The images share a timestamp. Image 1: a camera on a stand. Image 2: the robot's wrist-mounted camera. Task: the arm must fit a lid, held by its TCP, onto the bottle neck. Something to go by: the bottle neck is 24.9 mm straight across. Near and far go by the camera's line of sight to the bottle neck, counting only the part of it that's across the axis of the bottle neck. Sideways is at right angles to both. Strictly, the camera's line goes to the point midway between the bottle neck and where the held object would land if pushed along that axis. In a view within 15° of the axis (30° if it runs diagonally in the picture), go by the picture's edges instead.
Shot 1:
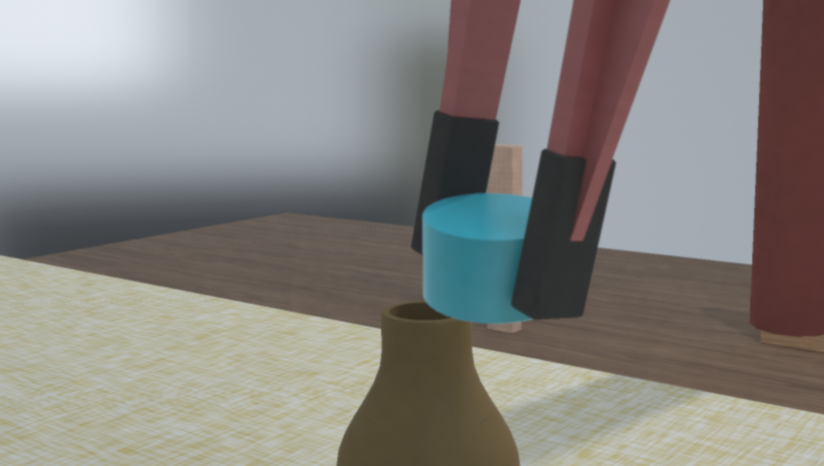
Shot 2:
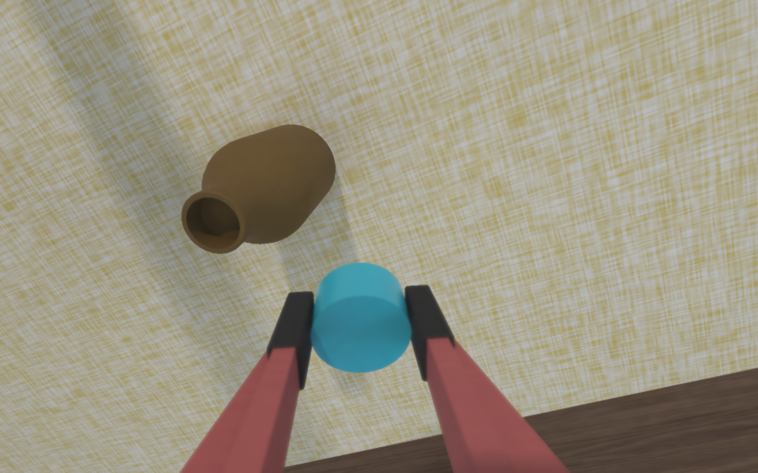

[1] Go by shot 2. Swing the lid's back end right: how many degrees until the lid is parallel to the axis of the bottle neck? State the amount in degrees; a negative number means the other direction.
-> -10
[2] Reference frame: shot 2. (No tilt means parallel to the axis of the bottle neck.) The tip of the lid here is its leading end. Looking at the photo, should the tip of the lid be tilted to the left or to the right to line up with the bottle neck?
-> To the right.
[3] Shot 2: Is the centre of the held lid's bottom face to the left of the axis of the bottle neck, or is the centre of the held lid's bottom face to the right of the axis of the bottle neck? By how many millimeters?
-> 56.2 mm right
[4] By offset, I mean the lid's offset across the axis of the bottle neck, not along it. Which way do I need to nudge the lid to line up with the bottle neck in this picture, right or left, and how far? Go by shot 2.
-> Left, 56.2 mm
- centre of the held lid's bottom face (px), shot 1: [491, 294]
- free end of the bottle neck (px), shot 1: [426, 311]
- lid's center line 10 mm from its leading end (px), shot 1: [492, 250]
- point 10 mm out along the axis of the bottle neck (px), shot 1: [426, 275]
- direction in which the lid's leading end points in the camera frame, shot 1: [0.01, 0.94, 0.34]
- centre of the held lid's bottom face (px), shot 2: [359, 299]
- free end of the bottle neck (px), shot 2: [213, 223]
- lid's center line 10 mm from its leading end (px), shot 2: [360, 319]
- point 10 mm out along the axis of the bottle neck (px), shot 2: [198, 233]
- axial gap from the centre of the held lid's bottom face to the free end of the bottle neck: 18.0 mm
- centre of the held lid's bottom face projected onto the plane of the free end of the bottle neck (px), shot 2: [366, 274]
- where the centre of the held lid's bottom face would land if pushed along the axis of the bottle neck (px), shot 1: [491, 376]
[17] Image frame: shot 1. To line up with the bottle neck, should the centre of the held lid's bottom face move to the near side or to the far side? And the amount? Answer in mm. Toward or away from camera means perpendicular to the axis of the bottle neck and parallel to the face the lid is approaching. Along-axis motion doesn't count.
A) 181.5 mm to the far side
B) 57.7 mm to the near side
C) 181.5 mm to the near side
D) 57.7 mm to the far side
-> D
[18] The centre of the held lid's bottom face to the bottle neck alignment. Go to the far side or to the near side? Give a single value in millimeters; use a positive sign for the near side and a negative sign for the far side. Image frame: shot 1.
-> -57.7
